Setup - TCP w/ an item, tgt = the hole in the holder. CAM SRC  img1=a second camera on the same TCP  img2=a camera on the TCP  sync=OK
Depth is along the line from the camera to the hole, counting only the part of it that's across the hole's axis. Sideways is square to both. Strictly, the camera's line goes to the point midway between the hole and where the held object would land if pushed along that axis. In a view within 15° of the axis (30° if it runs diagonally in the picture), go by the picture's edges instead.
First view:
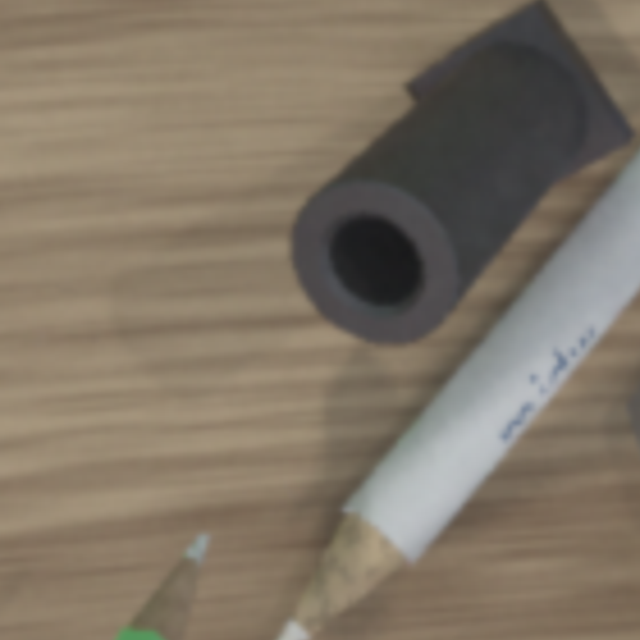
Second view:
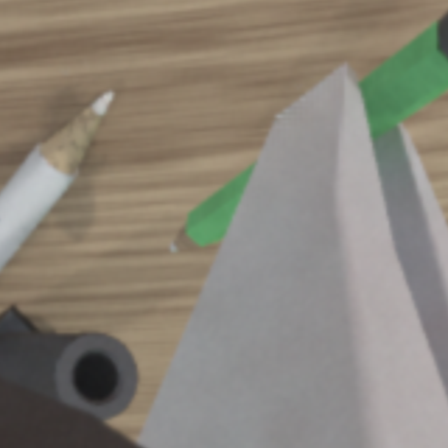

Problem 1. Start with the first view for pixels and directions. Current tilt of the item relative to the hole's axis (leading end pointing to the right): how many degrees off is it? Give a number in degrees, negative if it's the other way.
-11

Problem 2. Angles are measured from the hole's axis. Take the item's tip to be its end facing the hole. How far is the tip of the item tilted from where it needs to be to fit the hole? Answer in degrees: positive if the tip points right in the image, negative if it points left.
-11°

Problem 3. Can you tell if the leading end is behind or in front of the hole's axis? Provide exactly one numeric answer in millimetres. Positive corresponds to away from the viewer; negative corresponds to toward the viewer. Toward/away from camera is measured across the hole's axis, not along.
30

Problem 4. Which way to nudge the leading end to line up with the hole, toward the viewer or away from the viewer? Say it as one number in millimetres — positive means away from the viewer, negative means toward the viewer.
-30
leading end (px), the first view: (204, 536)
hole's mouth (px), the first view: (371, 265)
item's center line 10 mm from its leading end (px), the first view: (176, 592)
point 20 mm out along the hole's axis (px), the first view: (306, 334)
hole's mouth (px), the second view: (98, 376)
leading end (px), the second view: (171, 248)
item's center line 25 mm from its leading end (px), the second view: (212, 221)
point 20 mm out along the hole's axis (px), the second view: (135, 379)
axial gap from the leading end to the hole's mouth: 24 mm
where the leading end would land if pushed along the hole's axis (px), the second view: (125, 256)
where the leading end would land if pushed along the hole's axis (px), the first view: (285, 443)

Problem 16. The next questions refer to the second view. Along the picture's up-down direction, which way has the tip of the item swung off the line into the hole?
Downward

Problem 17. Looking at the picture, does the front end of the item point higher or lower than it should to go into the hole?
lower

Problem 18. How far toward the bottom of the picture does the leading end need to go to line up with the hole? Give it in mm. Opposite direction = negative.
29

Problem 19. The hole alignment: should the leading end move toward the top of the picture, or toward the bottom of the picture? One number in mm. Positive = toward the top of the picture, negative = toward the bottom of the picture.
-29
